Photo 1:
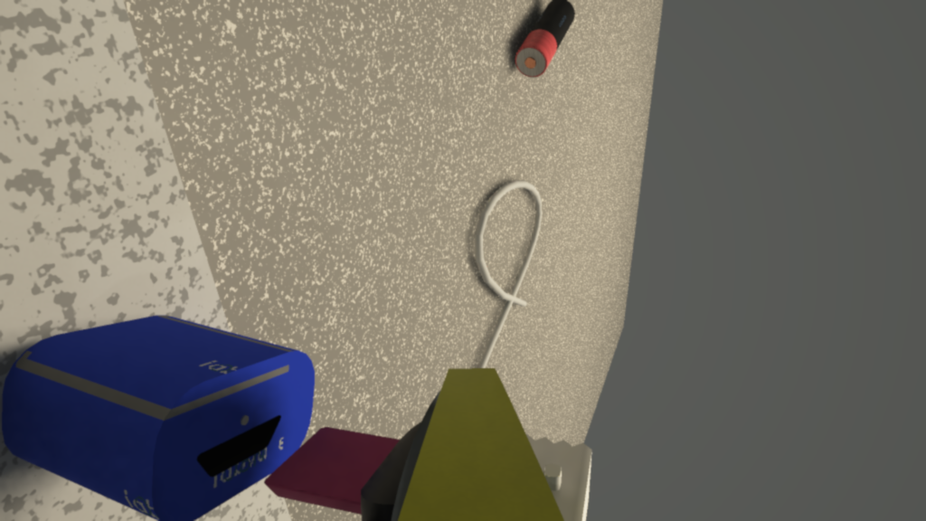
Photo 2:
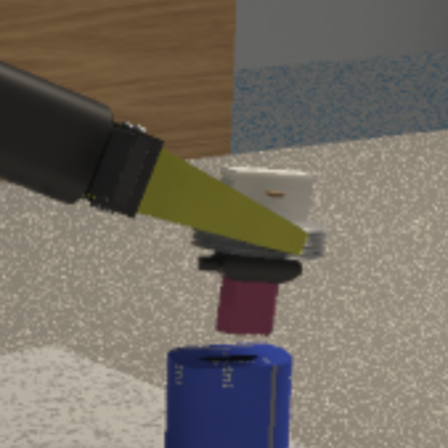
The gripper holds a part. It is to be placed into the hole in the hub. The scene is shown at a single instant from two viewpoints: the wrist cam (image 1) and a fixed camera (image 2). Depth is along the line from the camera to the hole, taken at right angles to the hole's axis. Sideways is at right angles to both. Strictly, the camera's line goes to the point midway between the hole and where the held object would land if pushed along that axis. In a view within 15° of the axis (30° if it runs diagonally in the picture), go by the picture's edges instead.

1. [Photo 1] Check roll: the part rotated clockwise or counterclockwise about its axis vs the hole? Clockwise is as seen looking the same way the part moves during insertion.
Counterclockwise
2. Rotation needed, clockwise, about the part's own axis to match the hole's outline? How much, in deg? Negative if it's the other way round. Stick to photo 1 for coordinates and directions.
6
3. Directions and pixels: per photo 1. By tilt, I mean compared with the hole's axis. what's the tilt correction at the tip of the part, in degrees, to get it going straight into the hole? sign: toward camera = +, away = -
-3°
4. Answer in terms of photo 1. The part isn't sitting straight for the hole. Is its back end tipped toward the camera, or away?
Away
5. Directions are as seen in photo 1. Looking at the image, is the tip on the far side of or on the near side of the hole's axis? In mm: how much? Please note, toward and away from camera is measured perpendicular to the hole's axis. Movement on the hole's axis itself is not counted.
5.8 mm to the far side
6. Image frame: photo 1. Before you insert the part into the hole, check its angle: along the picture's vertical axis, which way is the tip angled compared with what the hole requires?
Down
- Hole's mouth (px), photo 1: (242,447)
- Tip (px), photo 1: (296,463)
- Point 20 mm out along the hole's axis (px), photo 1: (320,475)
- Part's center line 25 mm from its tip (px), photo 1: (405,484)
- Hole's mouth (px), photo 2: (229,358)
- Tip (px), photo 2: (246,333)
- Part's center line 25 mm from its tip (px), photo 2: (255,267)
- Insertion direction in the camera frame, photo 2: [0.01, 0.95, 0.30]
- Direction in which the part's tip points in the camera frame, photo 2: [-0.09, 0.97, 0.21]
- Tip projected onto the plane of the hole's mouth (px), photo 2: (245,360)
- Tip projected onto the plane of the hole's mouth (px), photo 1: (258,449)
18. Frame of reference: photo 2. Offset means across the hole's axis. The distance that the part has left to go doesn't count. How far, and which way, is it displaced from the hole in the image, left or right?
5.7 mm right
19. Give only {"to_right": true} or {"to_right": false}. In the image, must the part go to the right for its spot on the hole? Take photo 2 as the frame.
{"to_right": false}
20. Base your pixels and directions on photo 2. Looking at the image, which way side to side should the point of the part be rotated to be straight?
Right
